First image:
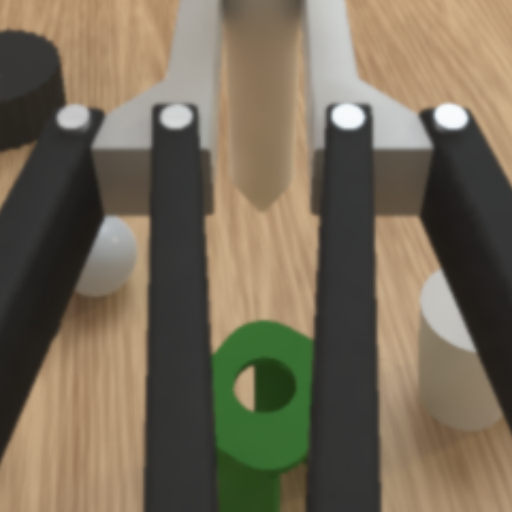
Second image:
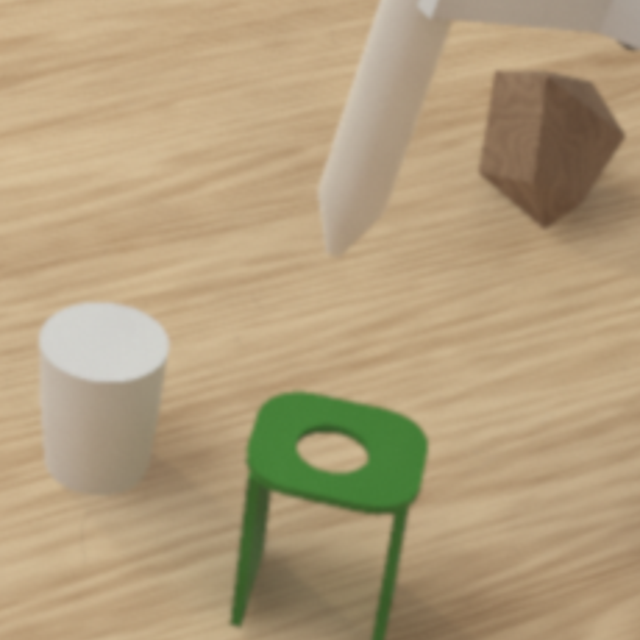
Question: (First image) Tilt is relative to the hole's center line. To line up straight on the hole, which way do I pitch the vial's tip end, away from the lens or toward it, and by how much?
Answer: Toward the lens, 11°

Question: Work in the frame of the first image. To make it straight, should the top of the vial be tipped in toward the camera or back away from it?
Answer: It should be tipped 11 degrees back away from the camera.

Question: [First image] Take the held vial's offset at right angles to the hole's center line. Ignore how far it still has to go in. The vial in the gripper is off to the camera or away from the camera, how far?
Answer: Away from the camera, 7.1 mm.

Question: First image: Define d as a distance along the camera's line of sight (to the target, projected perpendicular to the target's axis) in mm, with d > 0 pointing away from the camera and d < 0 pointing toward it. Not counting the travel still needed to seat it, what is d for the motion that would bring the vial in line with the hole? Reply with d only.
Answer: -7.1
